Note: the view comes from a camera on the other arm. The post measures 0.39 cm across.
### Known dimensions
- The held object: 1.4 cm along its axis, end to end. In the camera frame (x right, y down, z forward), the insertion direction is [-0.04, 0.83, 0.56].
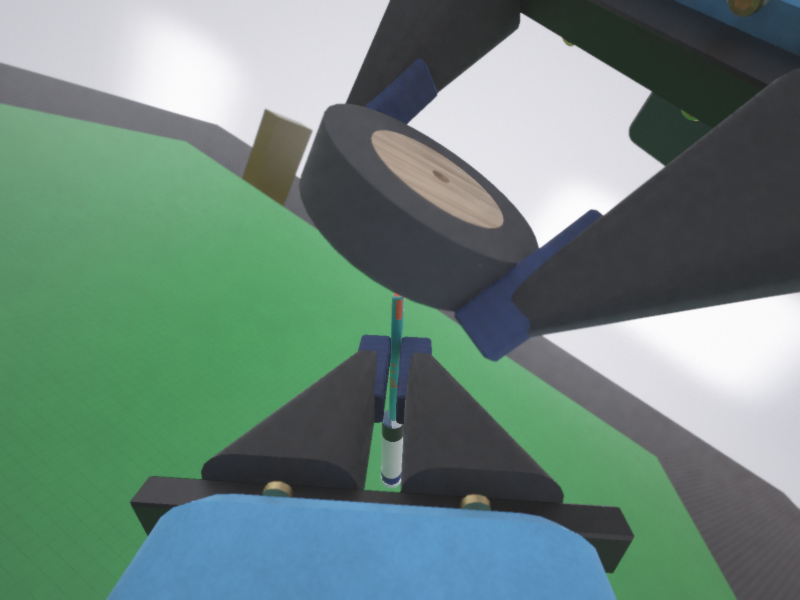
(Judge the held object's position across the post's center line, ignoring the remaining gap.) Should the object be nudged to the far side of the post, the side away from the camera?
Yes
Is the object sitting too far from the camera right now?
No
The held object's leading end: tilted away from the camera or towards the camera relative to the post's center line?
Away
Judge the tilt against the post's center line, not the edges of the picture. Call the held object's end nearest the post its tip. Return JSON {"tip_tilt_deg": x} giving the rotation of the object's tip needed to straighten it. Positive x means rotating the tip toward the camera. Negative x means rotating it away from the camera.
{"tip_tilt_deg": 7}
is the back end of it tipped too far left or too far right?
right
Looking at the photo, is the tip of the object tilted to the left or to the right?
To the left.
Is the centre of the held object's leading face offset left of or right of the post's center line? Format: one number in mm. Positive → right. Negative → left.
2
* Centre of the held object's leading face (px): x=407, y=229
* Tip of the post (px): x=398, y=295
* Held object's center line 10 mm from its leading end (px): x=430, y=193
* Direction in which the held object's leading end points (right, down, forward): [-0.49, 0.65, 0.58]
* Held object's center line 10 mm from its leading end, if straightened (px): x=409, y=185
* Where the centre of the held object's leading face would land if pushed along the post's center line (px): x=402, y=325
